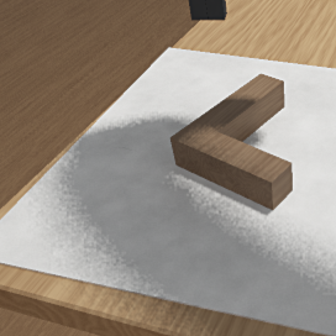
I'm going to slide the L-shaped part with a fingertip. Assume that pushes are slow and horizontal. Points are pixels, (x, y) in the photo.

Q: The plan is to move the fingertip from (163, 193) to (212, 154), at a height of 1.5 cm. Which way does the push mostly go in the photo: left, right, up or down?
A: right

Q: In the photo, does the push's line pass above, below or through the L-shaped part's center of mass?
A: Through it

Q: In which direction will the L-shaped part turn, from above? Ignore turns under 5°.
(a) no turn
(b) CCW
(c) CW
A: a
